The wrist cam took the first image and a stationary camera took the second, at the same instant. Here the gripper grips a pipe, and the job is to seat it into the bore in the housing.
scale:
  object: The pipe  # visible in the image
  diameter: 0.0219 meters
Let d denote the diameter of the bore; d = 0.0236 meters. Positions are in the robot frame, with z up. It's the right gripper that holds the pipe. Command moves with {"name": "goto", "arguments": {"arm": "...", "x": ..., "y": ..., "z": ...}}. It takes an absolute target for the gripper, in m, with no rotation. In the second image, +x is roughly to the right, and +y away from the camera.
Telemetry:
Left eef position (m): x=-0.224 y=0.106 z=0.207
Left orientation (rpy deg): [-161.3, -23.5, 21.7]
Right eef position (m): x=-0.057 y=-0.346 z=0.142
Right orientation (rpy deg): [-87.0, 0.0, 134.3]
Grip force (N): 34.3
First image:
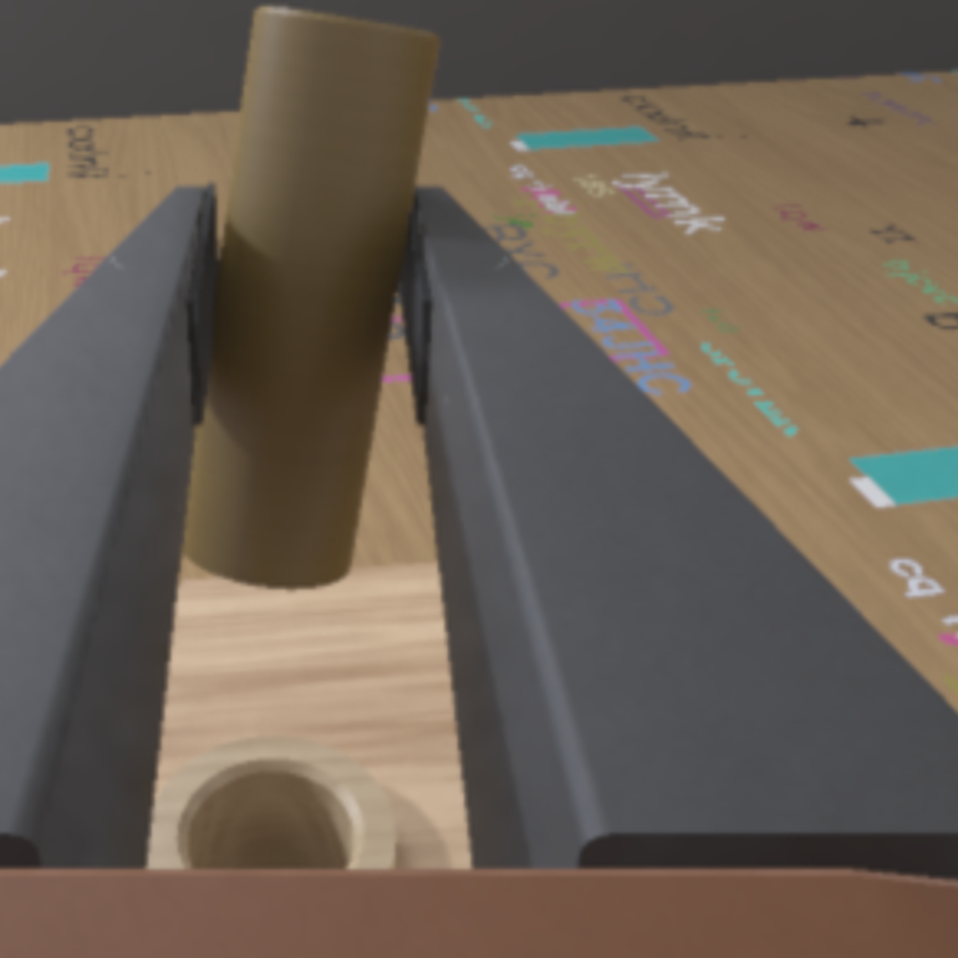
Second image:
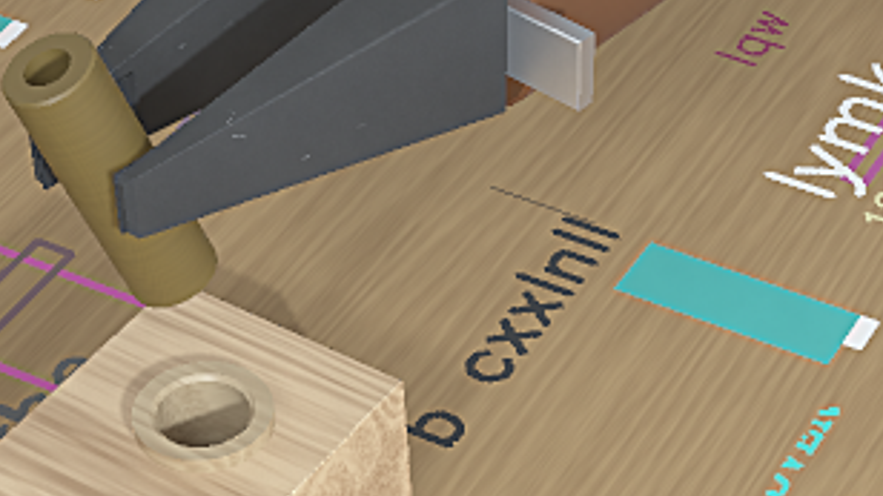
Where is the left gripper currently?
x=-0.224 y=0.106 z=0.207

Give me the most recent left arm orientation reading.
[-161.3, -23.5, 21.7]

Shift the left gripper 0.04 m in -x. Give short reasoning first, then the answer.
Now at x=-0.224 y=0.106 z=0.207
Move by x=-0.040 y=0.000 z=0.000
x: -0.224 - 0.040 = -0.264
y: 0.106 + 0.000 = 0.106
z: 0.207 + 0.000 = 0.207
=> {"name": "goto", "arguments": {"arm": "left", "x": -0.264, "y": 0.106, "z": 0.207}}
